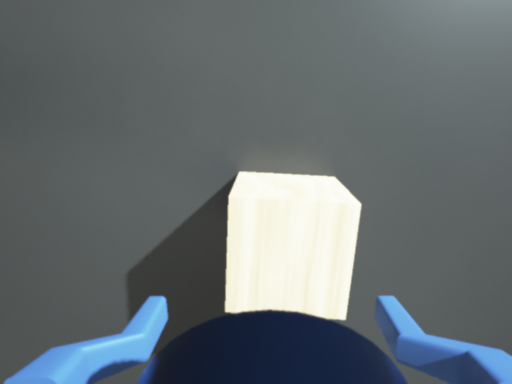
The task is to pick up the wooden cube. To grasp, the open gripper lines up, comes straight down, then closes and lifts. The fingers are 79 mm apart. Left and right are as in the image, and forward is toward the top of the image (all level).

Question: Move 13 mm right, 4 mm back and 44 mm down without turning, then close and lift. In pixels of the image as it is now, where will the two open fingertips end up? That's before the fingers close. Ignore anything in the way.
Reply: [217, 266] and [372, 265]

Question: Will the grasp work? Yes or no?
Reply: Yes

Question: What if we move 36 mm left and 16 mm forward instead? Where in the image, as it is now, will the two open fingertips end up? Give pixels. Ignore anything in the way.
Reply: [69, 270] and [280, 269]

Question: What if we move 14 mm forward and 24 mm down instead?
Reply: [180, 249] and [360, 247]

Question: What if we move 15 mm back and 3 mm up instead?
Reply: [167, 347] and [373, 347]
